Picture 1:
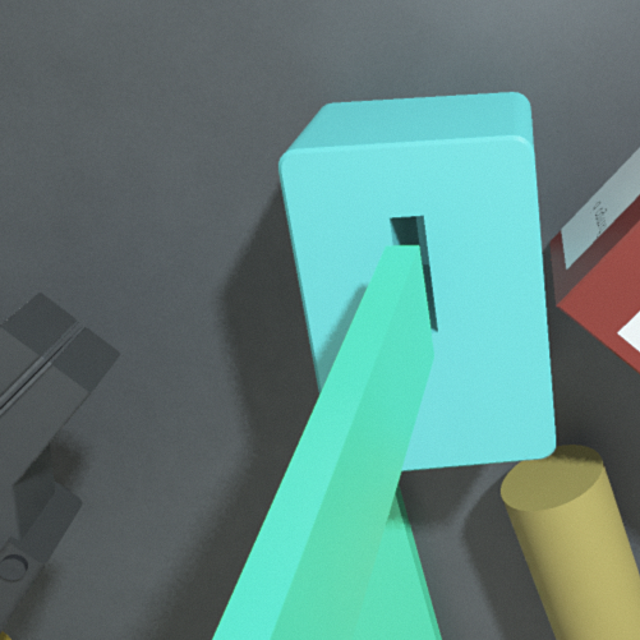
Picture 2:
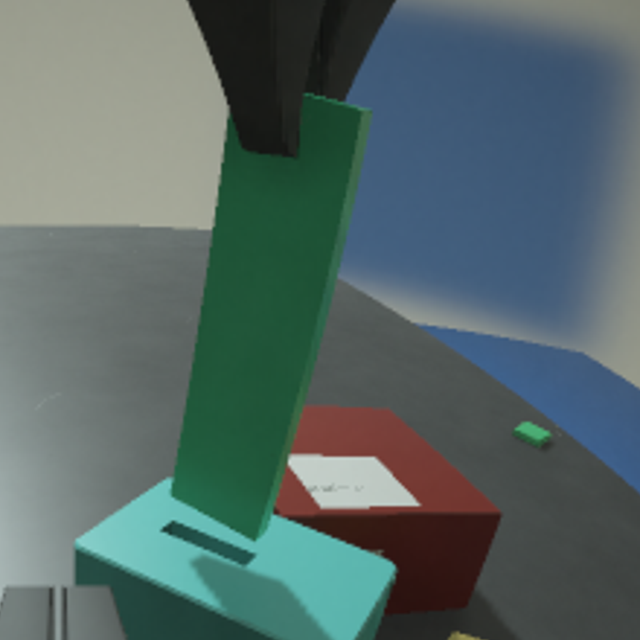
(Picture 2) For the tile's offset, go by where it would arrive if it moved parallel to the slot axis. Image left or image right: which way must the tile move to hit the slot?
Image left
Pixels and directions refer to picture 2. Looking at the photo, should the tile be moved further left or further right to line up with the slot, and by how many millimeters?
Further left, 1.5 mm
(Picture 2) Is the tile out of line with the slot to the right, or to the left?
right
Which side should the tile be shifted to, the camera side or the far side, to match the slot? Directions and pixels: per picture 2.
The far side, 0.6 mm.
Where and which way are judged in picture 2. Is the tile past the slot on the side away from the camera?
No
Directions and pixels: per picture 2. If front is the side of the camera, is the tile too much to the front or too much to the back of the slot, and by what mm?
Too much to the front, 0.6 mm.
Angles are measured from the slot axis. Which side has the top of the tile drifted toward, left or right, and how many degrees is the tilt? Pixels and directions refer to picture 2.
Right, 4°
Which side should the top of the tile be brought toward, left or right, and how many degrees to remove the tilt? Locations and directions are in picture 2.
Left, 4°
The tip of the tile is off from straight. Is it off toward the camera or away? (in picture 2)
away
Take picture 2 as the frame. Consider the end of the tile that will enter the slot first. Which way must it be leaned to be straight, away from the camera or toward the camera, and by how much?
Toward the camera, 9°
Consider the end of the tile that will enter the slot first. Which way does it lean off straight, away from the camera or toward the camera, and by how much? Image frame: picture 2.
Away from the camera, 9°
